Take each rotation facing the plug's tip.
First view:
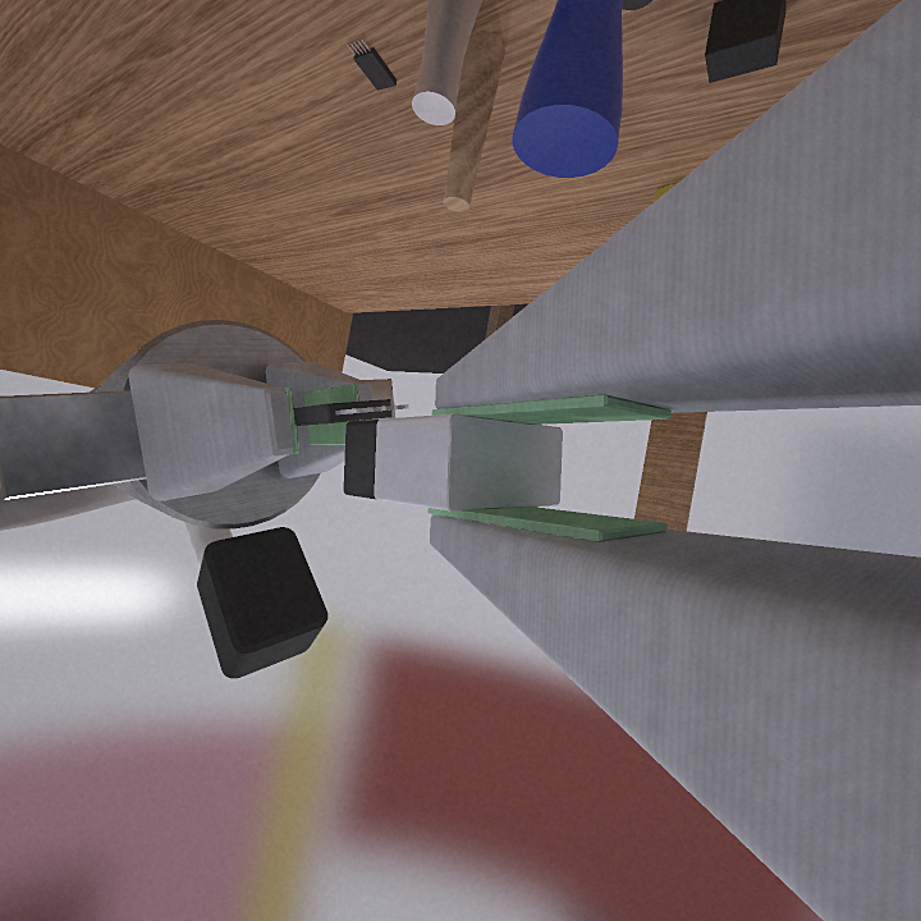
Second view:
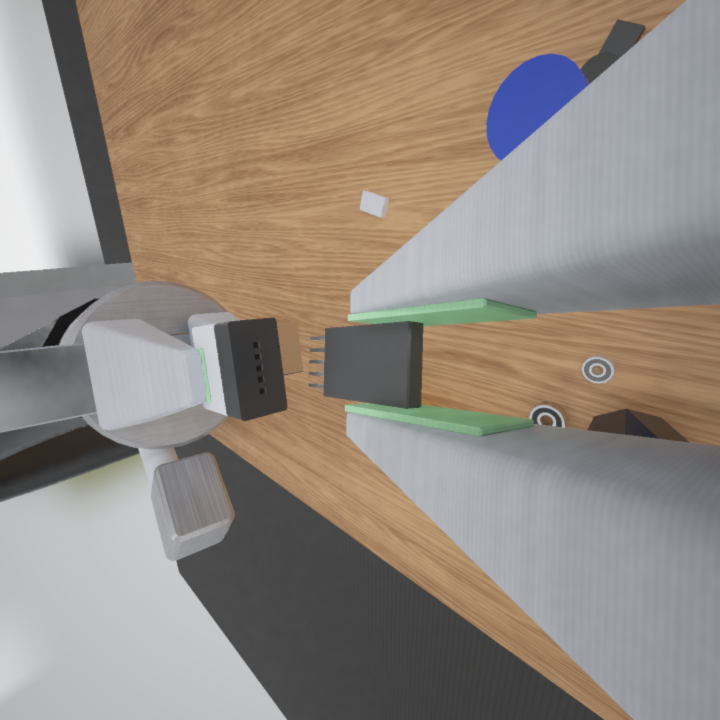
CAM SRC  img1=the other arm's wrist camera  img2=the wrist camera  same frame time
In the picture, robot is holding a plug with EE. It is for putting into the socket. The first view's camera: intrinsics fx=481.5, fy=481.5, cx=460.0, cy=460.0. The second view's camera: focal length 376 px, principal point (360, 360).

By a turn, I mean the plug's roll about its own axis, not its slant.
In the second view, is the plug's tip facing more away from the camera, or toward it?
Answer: away
